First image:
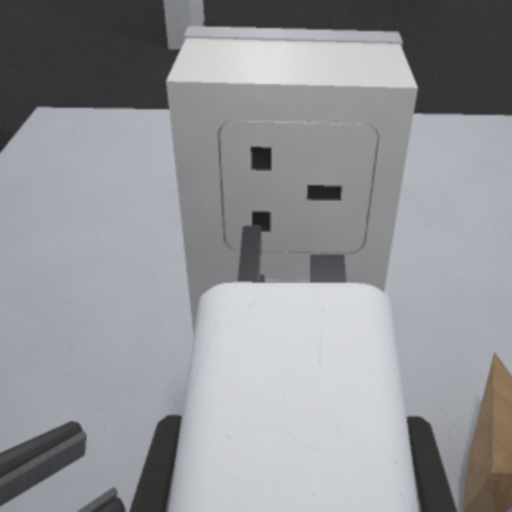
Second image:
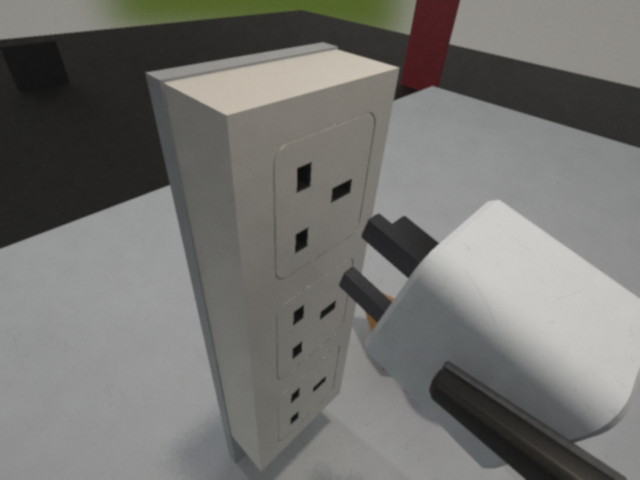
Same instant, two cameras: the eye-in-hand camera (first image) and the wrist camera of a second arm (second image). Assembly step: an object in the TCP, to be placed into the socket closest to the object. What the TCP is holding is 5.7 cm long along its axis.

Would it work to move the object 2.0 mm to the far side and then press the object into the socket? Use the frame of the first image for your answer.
Not yet. That move goes the wrong way. Tilt the object's rear end 13° to the near side, pivoting on its tip. Shift the object 2.0 mm to the near side. Then slide it straight in.
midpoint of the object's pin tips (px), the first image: [295, 257]
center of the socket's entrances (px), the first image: [296, 192]
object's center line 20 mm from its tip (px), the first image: [294, 347]
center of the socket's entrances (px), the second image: [325, 199]
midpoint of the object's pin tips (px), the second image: [377, 236]
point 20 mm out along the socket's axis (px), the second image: [378, 229]
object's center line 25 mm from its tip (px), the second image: [450, 298]
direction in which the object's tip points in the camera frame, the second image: [-0.69, -0.64, 0.34]
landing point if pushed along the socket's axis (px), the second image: [324, 204]
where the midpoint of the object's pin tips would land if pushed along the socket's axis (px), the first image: [295, 197]
